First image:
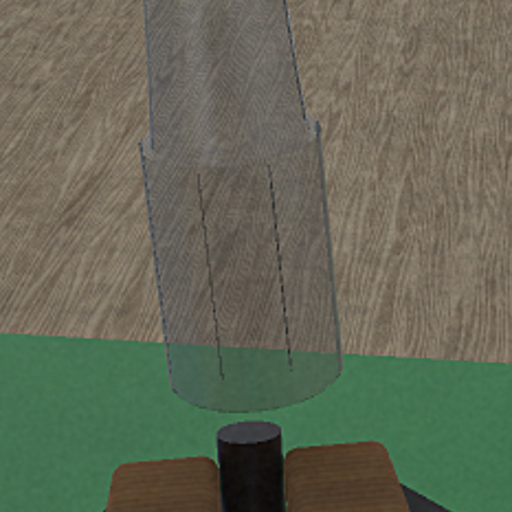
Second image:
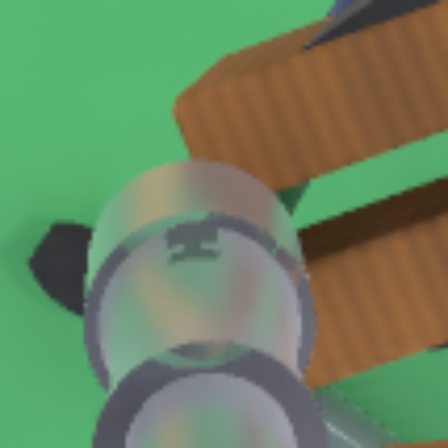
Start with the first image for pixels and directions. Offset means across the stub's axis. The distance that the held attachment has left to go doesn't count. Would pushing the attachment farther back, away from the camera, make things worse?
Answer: Yes
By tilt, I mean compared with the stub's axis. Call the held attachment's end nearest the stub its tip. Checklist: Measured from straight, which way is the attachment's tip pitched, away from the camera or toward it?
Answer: The tip is pitched 8° away from the camera.
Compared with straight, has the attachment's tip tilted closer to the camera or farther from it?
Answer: Farther from the camera.
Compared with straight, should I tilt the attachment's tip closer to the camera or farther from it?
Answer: Closer to the camera.
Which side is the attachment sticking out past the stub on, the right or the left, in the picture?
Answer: right
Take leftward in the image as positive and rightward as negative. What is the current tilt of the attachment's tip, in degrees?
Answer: -2°
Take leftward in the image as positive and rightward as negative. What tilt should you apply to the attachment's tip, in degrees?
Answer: 2°
